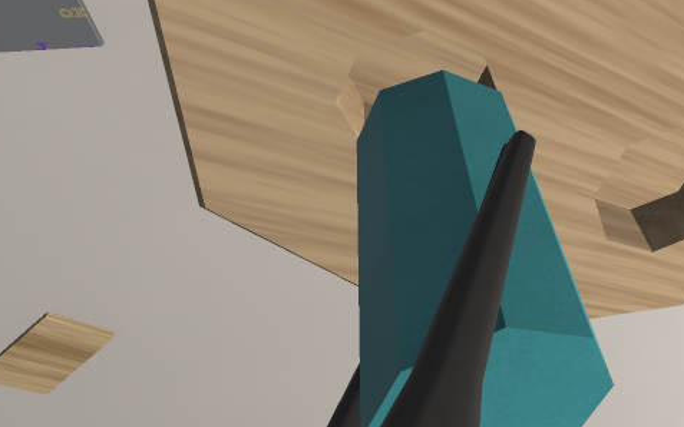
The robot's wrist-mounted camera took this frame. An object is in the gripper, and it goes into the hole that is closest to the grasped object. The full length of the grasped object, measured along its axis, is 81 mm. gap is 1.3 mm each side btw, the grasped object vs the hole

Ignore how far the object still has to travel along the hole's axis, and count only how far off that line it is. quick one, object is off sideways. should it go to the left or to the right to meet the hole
to the left
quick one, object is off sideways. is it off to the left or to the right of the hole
to the right
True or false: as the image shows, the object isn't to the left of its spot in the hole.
True
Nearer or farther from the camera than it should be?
farther
